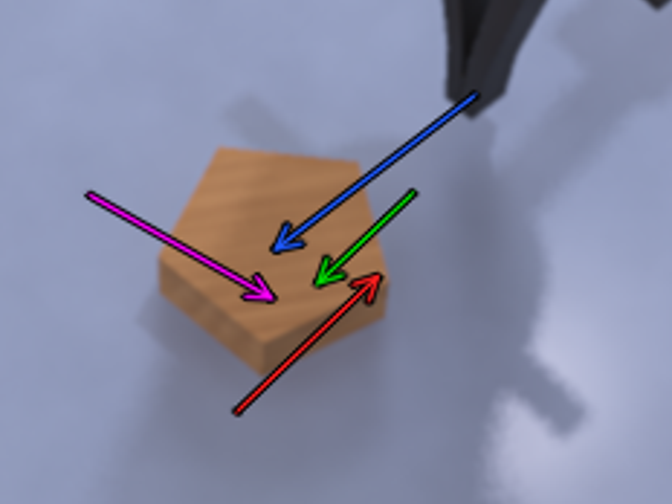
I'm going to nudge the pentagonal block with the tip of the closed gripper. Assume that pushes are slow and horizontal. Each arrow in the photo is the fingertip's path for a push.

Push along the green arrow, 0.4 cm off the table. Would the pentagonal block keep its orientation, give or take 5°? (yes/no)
no
